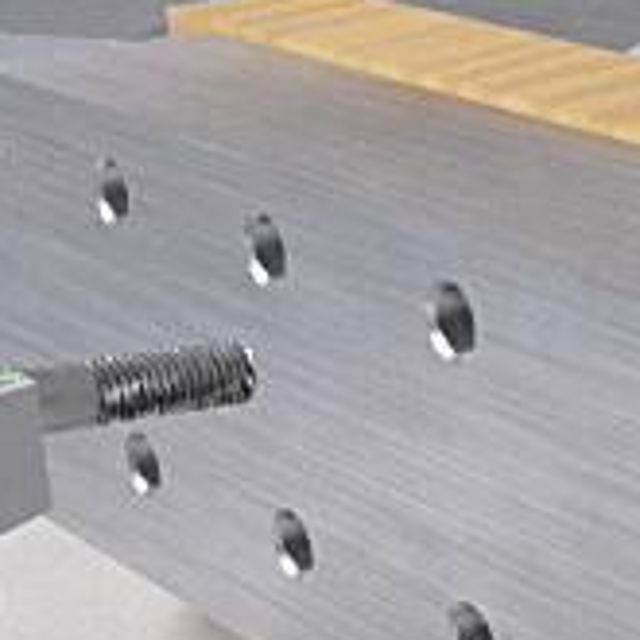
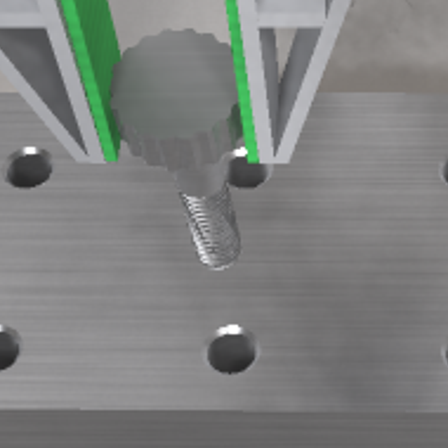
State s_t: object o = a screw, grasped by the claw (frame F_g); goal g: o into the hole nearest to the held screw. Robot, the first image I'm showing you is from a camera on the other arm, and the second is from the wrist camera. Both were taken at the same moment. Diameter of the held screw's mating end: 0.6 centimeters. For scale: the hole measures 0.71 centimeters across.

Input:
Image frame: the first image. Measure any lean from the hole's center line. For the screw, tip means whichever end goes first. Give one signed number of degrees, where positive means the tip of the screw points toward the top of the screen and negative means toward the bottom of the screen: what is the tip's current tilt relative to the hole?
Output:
-5.6
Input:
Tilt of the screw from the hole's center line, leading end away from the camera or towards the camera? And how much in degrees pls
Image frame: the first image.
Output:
Away, 3.1°
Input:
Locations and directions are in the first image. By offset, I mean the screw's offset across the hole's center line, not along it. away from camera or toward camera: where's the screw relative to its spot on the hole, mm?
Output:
away from camera, 0.9 mm
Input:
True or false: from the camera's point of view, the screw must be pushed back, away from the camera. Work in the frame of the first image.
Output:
False
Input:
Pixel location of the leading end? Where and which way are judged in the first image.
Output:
(242, 371)
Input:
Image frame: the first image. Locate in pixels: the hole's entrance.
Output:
(450, 321)
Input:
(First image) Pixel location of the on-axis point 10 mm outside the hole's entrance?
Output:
(362, 344)
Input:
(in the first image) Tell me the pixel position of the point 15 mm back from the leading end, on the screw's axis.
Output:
(88, 393)
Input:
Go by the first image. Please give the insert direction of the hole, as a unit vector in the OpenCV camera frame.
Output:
[0.71, -0.24, 0.66]
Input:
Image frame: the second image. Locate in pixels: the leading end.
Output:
(219, 251)
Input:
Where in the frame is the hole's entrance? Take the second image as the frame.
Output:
(231, 350)
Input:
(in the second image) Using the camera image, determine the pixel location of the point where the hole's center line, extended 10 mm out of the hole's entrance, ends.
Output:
(223, 308)
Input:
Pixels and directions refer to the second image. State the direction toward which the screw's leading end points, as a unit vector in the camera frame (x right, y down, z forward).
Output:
[0.03, 0.37, 0.93]
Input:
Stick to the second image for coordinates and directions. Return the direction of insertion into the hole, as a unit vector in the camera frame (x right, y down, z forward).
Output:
[0.01, 0.47, 0.88]
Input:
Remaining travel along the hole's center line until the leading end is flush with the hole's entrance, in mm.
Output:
22.2 mm
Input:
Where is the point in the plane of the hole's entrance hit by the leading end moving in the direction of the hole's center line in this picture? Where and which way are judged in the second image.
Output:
(237, 350)
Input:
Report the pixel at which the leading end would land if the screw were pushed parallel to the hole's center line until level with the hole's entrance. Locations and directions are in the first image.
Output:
(444, 319)
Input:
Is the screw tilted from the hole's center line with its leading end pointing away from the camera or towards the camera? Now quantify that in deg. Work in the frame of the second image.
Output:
Away, 6.0°
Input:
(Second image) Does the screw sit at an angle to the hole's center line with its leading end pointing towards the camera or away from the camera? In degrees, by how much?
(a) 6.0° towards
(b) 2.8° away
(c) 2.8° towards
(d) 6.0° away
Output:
d
